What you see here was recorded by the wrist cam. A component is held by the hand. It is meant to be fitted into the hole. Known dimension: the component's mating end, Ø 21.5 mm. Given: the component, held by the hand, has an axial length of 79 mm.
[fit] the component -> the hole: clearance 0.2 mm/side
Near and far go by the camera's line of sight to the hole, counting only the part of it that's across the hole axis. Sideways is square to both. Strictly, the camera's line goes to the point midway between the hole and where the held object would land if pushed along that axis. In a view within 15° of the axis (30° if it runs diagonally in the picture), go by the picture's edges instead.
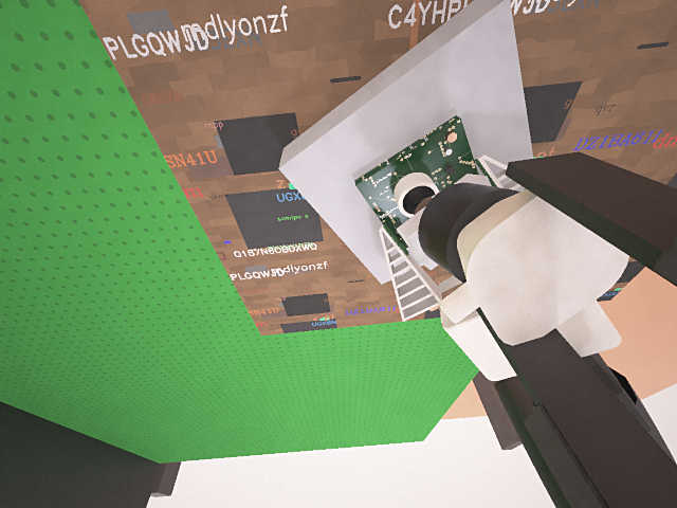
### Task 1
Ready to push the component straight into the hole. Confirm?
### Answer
No. Swing the component's tail end 18° left and 13° away from the camera, pivoting on its tip. Move the component 1.9 mm left and 1.5 mm away from the camera. Then push it straight in.
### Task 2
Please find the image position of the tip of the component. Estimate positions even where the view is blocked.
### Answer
(429, 214)
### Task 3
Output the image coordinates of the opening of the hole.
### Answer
(418, 200)
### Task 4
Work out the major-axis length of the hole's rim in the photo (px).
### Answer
35
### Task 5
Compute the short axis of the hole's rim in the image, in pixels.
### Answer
26
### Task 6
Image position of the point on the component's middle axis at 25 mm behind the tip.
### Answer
(454, 224)
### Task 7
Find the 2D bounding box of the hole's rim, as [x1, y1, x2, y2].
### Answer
[402, 185, 435, 214]
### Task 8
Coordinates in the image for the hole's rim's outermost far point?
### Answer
(425, 211)
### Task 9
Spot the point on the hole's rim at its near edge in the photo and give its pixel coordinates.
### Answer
(412, 188)
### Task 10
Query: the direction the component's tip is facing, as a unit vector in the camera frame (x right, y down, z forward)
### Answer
[-0.19, -0.36, 0.92]
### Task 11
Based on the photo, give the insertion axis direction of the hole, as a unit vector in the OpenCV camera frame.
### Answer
[-0.06, -0.67, 0.74]
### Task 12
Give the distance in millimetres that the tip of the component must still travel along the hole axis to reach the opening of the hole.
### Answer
19.3 mm
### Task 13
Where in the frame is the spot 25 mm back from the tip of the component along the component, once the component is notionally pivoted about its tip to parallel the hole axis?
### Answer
(445, 240)
